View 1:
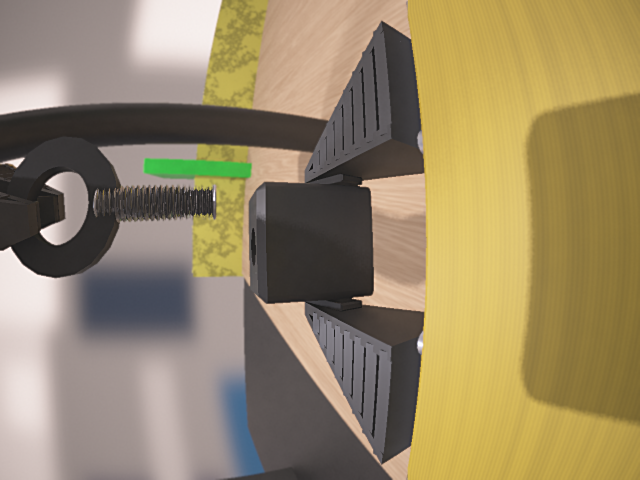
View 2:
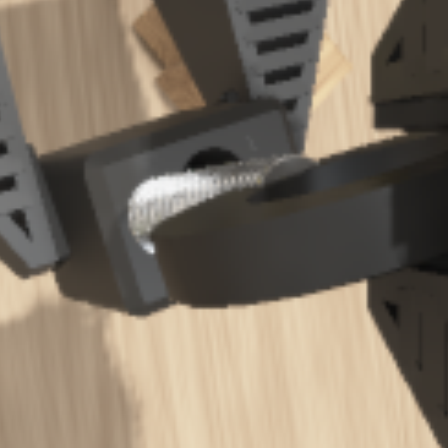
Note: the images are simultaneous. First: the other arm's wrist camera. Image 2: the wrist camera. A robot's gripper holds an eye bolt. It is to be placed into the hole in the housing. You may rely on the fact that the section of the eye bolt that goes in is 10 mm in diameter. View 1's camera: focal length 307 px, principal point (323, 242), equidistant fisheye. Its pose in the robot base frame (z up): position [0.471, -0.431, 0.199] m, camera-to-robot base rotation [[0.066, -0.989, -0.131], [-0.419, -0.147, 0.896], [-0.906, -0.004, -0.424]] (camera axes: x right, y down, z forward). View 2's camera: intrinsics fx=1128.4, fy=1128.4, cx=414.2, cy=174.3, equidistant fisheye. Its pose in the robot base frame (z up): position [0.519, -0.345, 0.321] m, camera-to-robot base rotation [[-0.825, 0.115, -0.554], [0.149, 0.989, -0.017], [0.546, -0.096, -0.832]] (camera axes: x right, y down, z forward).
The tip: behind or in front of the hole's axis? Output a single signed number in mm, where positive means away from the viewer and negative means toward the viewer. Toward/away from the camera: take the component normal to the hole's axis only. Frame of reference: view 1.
1
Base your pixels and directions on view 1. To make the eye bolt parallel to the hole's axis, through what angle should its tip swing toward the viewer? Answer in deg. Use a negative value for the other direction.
3
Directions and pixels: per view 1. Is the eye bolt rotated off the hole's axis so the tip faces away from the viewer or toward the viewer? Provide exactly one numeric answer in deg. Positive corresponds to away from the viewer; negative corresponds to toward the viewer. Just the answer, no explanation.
3
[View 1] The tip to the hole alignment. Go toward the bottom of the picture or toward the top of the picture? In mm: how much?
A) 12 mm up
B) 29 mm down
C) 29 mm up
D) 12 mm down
D
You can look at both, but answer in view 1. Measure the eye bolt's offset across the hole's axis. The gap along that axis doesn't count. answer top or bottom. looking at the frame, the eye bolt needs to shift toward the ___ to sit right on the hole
bottom
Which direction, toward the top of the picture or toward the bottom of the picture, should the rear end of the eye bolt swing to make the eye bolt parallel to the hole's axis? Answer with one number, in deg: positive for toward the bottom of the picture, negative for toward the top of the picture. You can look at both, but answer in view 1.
-1
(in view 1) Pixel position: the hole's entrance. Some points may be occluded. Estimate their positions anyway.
(253, 247)
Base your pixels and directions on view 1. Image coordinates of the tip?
(215, 202)
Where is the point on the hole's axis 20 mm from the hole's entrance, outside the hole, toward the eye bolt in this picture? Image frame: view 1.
(180, 248)
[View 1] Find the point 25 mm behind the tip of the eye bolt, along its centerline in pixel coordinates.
(126, 203)
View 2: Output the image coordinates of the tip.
(164, 216)
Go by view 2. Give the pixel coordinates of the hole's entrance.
(215, 186)
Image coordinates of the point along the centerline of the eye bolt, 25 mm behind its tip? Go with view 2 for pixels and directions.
(259, 208)
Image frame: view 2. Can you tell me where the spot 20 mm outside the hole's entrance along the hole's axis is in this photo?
(287, 185)
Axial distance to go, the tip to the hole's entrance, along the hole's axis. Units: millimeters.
10 mm
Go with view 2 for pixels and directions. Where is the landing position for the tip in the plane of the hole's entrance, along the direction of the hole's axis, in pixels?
(134, 214)
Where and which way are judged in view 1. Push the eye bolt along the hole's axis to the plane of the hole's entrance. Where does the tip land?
(253, 202)
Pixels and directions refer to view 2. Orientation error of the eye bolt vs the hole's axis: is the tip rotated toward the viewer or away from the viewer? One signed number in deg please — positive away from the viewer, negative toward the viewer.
0
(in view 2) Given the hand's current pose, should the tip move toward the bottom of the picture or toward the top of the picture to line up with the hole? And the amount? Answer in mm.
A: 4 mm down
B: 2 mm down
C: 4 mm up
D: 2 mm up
C
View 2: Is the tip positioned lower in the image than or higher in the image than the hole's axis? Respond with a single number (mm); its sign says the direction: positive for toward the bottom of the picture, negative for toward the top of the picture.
4
